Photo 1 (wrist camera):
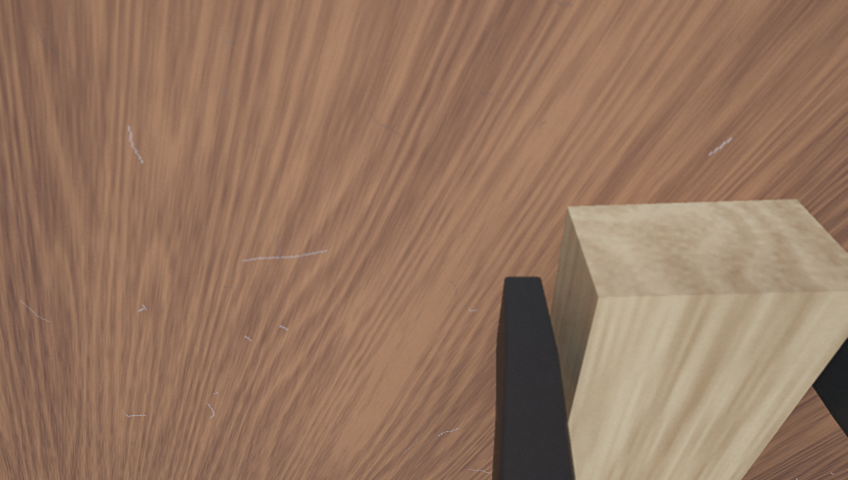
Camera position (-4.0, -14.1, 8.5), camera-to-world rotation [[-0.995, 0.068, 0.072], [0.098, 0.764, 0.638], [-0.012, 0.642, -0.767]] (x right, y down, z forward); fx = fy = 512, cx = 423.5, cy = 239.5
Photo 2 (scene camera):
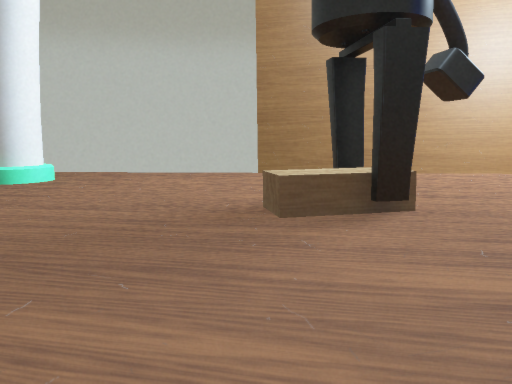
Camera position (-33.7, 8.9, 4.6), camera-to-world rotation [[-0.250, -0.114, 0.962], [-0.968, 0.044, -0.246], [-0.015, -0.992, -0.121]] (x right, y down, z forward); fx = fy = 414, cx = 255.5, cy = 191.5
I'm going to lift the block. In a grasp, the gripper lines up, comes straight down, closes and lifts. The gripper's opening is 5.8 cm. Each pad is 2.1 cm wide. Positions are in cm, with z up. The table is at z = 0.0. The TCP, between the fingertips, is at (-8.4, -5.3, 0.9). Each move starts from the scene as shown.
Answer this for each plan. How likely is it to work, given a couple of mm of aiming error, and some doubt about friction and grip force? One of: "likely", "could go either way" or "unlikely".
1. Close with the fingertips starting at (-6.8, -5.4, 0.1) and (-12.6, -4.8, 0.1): unlikely
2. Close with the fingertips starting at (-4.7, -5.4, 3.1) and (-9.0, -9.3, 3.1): unlikely
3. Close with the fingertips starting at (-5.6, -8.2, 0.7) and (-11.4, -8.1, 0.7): likely
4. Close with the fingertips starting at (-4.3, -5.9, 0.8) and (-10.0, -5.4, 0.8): unlikely
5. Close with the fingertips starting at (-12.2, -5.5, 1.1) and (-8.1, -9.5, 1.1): unlikely
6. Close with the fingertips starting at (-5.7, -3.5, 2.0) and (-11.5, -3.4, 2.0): likely
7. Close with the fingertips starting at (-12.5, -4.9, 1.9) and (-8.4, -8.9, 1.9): unlikely
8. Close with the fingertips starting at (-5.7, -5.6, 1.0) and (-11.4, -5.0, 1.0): likely
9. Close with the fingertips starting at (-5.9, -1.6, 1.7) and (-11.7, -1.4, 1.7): could go either way
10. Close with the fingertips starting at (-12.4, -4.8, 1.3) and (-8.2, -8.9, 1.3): unlikely
